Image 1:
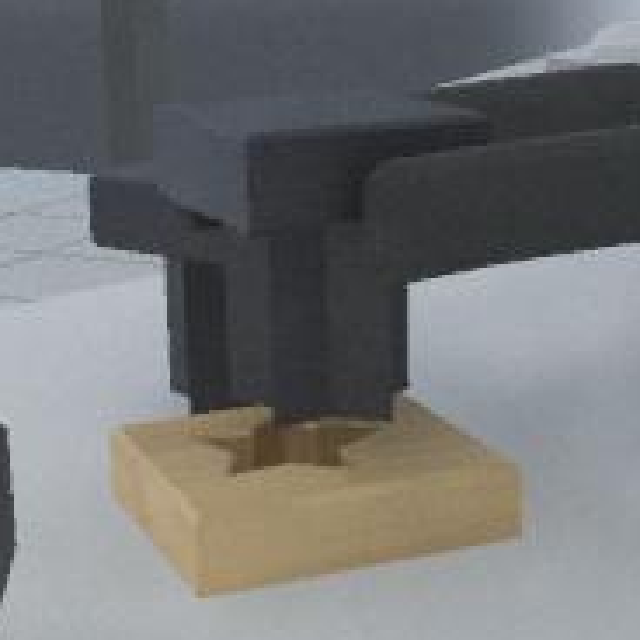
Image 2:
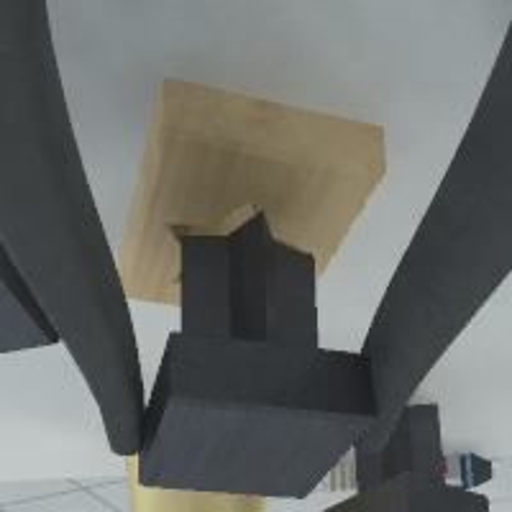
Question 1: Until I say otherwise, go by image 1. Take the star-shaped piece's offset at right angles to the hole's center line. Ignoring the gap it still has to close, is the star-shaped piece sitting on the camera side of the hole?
No
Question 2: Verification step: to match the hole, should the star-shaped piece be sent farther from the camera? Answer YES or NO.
NO
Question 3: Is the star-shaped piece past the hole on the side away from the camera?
Yes
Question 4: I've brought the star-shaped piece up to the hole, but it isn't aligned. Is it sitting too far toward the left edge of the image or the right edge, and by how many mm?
The right edge, 5.9 mm
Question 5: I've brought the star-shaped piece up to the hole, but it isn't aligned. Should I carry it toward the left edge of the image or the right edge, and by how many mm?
The left edge, 5.9 mm
